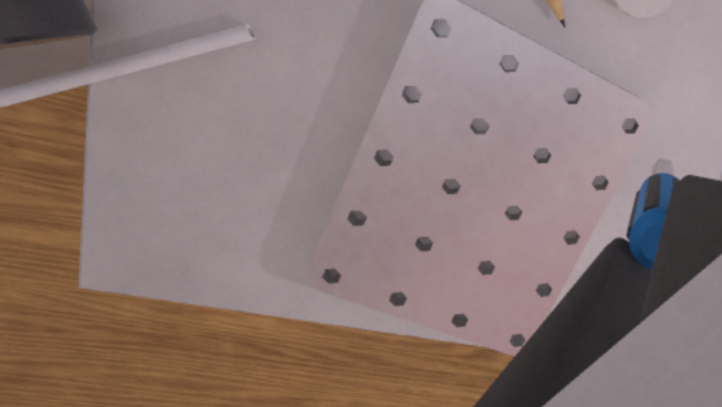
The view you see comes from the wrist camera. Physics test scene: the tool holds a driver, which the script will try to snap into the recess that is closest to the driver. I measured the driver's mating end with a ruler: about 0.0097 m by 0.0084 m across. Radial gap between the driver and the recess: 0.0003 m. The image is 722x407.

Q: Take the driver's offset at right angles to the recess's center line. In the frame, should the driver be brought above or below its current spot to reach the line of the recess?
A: Above
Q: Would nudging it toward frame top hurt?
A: No
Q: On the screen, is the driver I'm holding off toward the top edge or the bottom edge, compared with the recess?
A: bottom
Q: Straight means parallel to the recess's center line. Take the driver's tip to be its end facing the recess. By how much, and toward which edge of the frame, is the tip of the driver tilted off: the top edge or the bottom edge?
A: 7° toward the bottom edge
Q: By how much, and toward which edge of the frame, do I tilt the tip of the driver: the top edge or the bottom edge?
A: 7° toward the top edge
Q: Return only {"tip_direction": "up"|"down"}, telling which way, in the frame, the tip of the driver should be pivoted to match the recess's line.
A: {"tip_direction": "up"}
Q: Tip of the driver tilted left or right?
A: Right
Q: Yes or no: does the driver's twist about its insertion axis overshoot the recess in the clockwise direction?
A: Yes
